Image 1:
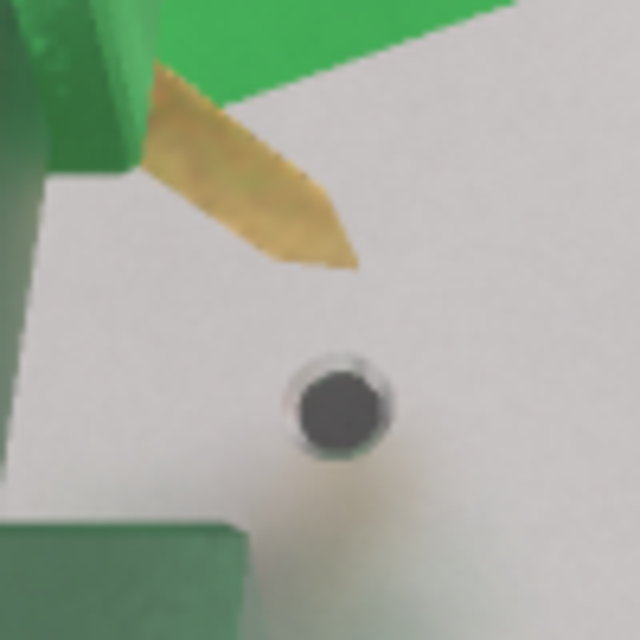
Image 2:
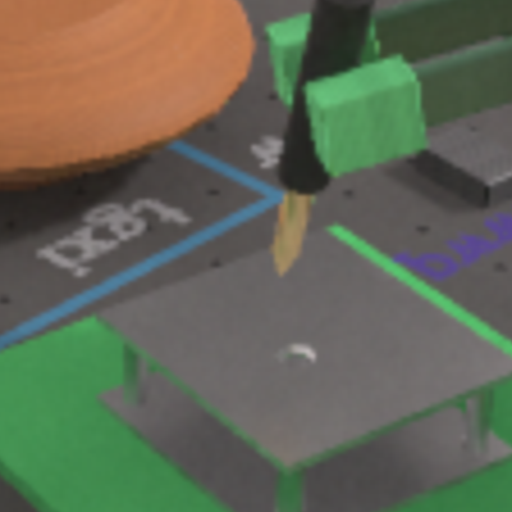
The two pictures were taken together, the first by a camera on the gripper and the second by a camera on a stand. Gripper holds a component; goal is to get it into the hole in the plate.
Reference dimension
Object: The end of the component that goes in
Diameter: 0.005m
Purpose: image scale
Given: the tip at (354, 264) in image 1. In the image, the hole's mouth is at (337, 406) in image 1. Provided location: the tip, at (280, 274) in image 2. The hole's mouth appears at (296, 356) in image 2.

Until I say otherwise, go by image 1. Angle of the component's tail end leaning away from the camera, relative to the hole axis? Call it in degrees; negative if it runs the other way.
+7.5
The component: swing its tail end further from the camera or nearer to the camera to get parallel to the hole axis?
Nearer
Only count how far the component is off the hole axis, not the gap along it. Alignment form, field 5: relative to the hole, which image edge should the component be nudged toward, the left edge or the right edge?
Left edge
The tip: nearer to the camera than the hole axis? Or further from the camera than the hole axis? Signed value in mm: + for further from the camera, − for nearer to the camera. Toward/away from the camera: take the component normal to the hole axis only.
+2.0
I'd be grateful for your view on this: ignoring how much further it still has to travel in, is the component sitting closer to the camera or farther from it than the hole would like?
farther
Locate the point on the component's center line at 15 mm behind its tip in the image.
(225, 170)
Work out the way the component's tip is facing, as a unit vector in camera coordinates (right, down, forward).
[0.38, 0.40, 0.83]
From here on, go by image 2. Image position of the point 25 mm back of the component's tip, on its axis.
(299, 192)
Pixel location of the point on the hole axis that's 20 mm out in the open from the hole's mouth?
(301, 267)
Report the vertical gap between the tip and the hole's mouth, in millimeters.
17.3 mm
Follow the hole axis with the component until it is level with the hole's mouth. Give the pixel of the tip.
(276, 350)
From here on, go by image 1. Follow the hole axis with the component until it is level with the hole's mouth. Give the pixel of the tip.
(382, 360)
